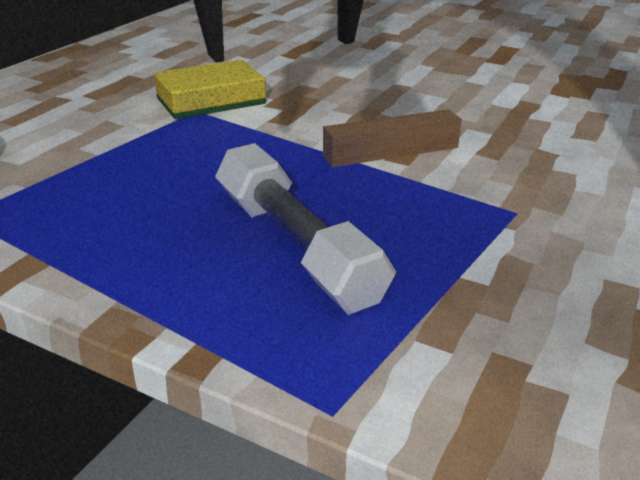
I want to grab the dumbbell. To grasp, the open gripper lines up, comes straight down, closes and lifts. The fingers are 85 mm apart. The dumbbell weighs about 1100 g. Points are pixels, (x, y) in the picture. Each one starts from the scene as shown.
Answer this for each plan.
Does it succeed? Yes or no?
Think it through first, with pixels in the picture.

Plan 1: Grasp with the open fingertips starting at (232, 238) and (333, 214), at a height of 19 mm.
Way in: clear.
The fingers overlap it by 16 mm from their tips.
Width at the pads: 24 mm
Once gripped, the pads press on it head-on.
Weight: about 1100 g
Center of mass: (296, 219), 1 mm horizontally from the middle of where it's gripped
The pads can hold that.
Answer: Yes

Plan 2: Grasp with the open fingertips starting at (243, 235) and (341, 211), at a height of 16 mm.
Way in: clear.
The fingers overlap it by 19 mm from their tips.
Width at the pads: 25 mm
Once gripped, the pads press on it about 5° from head-on.
Weight: about 1100 g
Center of mass: (296, 219), 6 mm horizontally from the middle of where it's gripped
The pads can hold that.
Answer: Yes
